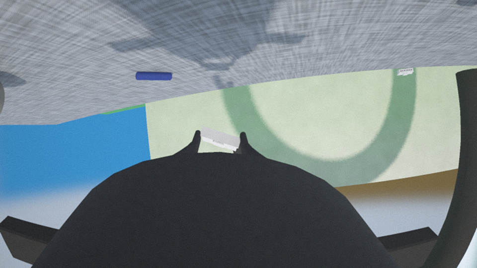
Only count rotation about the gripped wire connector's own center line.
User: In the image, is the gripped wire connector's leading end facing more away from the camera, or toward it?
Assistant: Away

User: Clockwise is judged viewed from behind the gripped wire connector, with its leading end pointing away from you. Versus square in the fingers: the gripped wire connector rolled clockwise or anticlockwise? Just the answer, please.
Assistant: Clockwise

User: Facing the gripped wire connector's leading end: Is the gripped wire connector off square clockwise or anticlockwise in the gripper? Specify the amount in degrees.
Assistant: 16° anticlockwise
